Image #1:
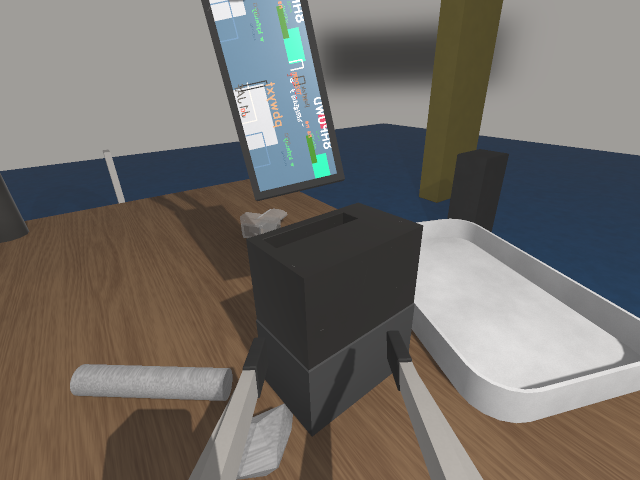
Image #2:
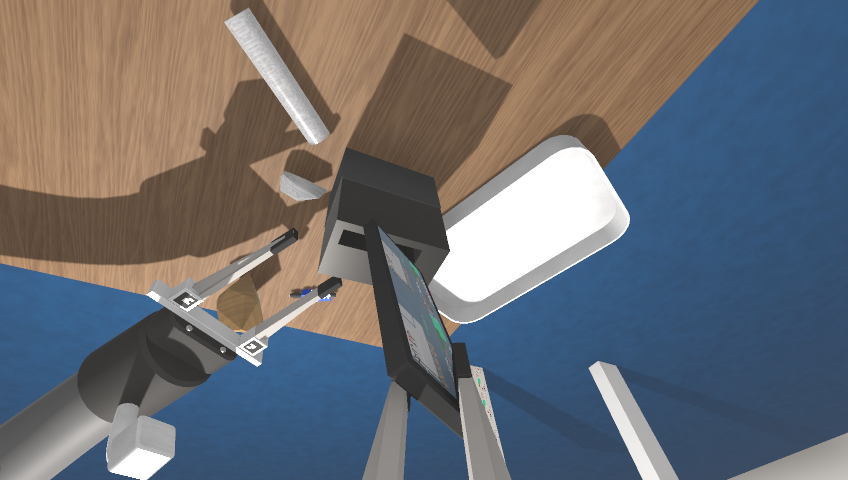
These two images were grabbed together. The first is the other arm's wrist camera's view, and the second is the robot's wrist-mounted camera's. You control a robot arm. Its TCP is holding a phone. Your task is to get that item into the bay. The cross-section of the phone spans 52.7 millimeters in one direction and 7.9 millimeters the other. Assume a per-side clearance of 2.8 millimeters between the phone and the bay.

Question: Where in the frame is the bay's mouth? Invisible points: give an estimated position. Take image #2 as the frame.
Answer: (381, 247)
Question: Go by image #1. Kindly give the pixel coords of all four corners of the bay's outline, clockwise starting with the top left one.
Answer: (262, 239), (343, 212), (358, 218), (276, 248)
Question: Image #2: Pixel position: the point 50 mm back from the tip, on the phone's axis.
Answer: (406, 288)
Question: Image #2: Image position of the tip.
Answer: (393, 250)
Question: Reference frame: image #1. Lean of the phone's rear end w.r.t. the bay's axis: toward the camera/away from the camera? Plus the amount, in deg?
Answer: Away, 14°
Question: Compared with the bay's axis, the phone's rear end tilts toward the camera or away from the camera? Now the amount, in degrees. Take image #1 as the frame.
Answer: Away, 14°
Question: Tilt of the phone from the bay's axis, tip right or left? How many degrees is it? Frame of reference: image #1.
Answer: Right, 11°
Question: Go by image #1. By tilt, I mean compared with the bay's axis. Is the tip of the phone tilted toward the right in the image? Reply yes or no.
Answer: yes
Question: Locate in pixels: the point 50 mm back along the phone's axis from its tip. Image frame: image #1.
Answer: (279, 101)
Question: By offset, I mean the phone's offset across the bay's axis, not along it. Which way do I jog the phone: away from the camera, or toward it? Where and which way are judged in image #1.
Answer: toward
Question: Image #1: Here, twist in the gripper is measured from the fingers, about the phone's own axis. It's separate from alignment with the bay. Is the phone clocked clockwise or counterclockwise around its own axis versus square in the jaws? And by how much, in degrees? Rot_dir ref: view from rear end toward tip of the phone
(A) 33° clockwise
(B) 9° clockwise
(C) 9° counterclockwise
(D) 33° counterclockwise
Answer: D
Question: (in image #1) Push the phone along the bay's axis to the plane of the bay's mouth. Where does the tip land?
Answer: (302, 219)
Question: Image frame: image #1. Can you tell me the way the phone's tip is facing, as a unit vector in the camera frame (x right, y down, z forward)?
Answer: [0.22, 0.95, 0.21]
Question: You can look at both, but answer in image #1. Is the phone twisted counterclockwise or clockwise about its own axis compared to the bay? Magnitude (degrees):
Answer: Clockwise, 32°
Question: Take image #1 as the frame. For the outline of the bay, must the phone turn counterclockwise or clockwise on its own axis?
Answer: Counterclockwise
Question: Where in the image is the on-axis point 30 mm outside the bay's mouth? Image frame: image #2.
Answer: (381, 277)
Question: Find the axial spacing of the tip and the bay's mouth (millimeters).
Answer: 18.0 mm
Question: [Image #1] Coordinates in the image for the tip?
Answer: (300, 190)
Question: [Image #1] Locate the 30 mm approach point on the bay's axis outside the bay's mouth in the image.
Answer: (311, 176)
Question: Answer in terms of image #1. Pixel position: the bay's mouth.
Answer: (313, 228)
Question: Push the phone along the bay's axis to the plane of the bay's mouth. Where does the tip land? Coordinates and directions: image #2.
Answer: (392, 232)
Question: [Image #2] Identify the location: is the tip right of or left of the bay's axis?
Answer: Right
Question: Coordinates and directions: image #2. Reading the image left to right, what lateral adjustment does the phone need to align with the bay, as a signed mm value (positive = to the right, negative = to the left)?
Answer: -8.5 mm
